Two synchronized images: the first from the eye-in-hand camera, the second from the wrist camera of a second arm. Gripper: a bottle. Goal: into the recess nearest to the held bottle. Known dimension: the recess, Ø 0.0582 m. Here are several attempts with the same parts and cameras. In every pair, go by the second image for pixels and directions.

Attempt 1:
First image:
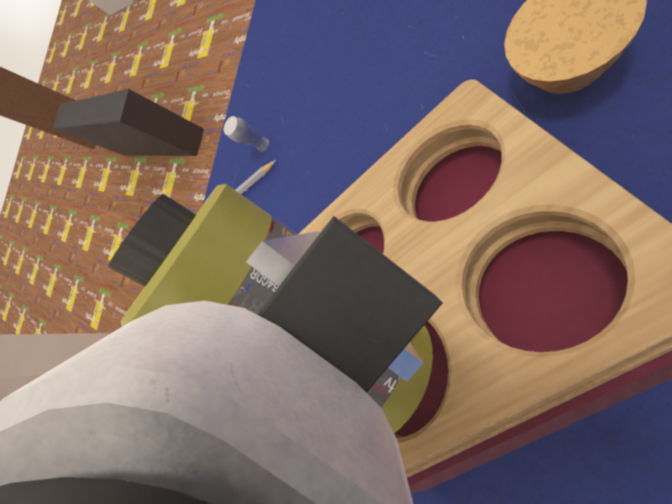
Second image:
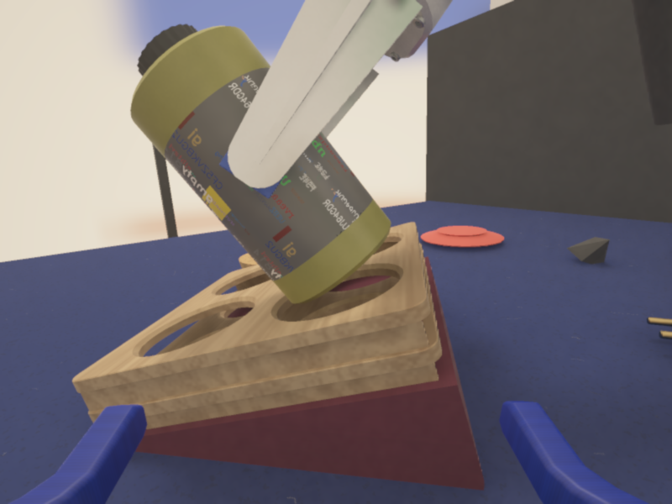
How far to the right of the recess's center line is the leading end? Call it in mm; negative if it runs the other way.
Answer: +6
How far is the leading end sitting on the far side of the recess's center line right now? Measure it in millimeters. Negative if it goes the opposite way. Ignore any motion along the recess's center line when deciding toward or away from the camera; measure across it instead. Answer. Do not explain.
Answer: +1
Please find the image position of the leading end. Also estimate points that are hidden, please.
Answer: (342, 263)
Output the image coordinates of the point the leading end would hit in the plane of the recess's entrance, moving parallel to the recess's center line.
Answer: (349, 284)

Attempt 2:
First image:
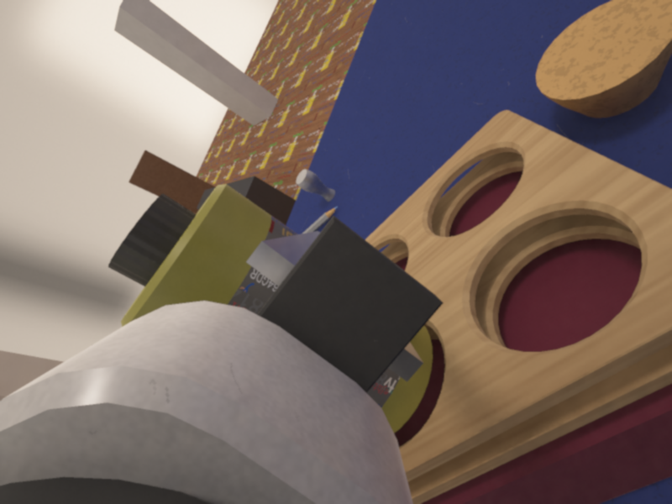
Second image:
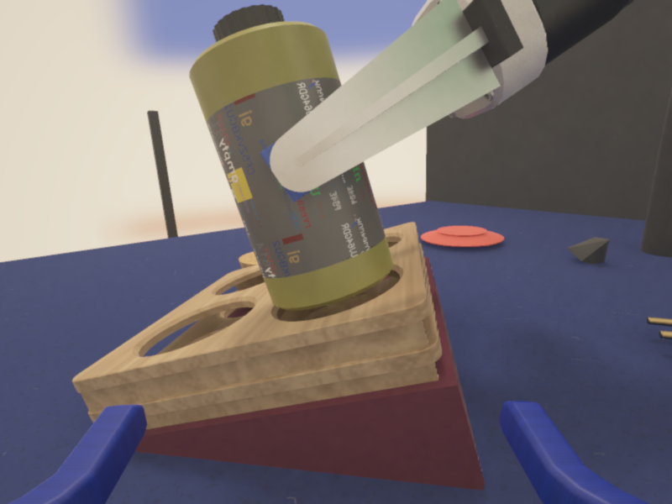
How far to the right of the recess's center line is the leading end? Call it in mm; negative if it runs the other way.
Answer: 0
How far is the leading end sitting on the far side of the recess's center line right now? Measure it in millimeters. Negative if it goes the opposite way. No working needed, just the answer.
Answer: 0
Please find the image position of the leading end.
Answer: (333, 283)
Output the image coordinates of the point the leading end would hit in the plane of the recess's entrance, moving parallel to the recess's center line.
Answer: (335, 288)
